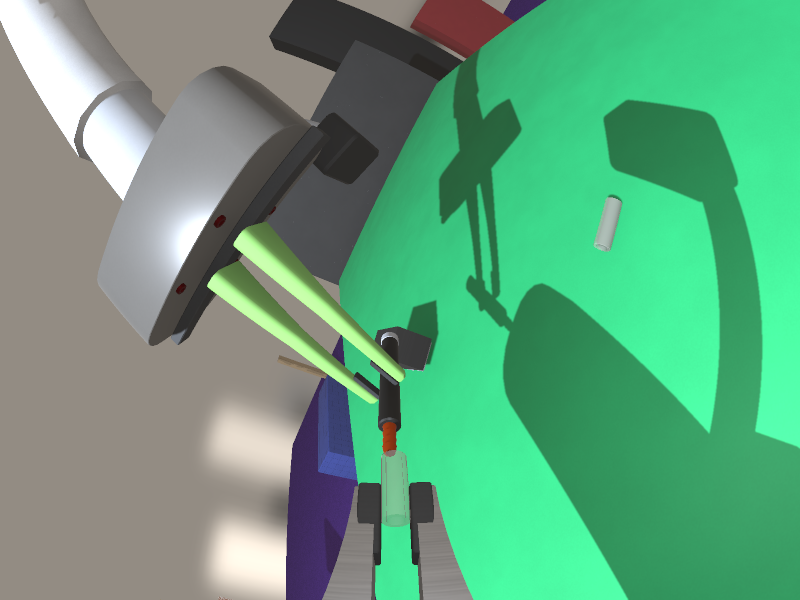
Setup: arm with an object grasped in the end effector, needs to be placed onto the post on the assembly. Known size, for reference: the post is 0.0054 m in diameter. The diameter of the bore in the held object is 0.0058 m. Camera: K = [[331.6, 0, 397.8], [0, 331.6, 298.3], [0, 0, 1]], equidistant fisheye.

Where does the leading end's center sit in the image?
[393, 457]
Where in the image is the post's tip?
[389, 453]
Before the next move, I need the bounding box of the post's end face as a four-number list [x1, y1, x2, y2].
[383, 449, 395, 456]
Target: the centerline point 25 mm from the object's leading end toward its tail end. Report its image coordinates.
[396, 517]
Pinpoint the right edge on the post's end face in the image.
[395, 453]
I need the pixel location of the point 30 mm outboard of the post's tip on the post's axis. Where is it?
[389, 526]
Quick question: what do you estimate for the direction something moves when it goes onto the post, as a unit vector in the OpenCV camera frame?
[-0.02, -0.41, 0.91]
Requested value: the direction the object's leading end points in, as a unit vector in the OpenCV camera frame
[-0.04, -0.41, 0.91]
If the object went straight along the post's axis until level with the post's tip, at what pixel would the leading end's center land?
[393, 453]
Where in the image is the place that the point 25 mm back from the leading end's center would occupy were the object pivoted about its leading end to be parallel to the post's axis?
[394, 517]
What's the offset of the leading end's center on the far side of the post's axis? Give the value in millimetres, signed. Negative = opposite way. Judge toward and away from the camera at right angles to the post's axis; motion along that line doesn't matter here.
0.0
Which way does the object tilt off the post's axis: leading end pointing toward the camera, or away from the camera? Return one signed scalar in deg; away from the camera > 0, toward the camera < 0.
0.0
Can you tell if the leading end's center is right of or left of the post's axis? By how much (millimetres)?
right, 1.5 mm
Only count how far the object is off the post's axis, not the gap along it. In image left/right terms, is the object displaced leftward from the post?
No
